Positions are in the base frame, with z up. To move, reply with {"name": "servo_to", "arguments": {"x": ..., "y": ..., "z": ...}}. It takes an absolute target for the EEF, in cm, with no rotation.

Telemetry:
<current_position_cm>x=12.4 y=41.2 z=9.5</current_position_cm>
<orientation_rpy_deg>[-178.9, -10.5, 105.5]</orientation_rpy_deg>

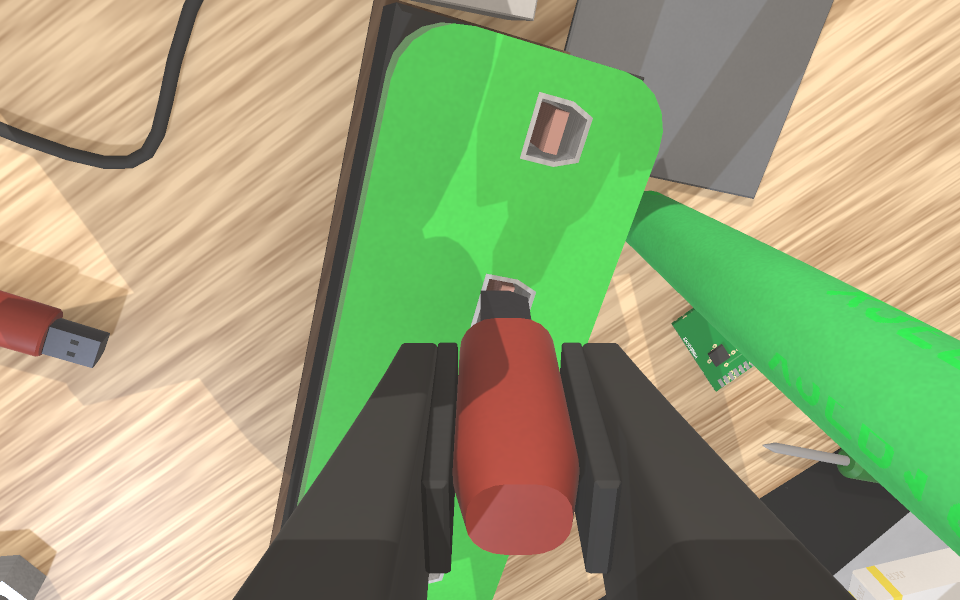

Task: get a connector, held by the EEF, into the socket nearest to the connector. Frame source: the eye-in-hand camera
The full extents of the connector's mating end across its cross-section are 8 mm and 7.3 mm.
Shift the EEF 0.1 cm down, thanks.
{"name": "servo_to", "arguments": {"x": 12.4, "y": 41.2, "z": 9.4}}
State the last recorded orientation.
[-178.9, -10.5, 105.5]
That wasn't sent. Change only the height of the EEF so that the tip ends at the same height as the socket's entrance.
{"name": "servo_to", "arguments": {"x": 12.4, "y": 41.2, "z": 9.0}}
